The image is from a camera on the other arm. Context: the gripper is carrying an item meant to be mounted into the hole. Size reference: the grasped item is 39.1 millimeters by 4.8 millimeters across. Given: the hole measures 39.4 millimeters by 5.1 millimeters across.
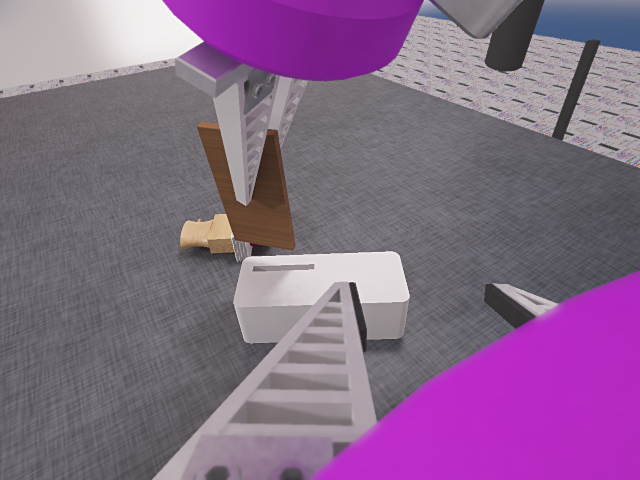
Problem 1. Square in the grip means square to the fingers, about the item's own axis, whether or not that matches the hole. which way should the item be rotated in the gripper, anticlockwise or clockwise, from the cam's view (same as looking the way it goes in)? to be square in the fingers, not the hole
clockwise
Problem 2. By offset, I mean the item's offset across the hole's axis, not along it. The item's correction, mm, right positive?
9.1 mm
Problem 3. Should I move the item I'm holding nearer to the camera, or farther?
I should move it nearer.
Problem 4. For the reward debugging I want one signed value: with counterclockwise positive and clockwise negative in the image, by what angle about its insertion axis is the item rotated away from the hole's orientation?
-17°
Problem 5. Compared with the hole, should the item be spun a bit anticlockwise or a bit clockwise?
anticlockwise
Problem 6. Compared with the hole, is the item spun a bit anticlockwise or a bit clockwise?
clockwise
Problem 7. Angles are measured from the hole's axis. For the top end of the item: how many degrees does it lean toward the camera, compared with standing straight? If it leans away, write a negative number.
+9°
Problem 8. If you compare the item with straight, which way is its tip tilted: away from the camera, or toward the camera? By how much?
Away from the camera, 9 degrees
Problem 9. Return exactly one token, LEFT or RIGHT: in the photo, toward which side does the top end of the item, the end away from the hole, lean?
LEFT
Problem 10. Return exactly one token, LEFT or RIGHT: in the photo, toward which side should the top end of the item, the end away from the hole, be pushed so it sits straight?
RIGHT
